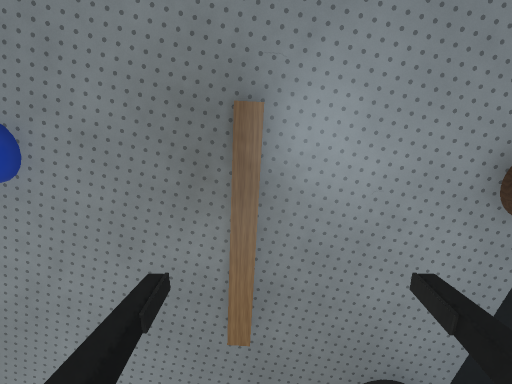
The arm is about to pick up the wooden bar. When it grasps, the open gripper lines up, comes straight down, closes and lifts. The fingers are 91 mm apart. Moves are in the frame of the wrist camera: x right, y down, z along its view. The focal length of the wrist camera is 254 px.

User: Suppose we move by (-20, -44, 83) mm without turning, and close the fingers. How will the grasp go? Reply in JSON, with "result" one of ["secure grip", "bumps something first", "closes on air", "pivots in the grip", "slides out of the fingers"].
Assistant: {"result": "closes on air"}
